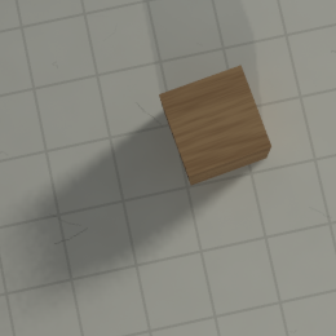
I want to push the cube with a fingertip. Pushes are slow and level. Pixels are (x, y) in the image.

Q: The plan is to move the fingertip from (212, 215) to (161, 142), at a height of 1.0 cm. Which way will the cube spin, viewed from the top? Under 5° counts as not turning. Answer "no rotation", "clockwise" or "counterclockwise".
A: clockwise
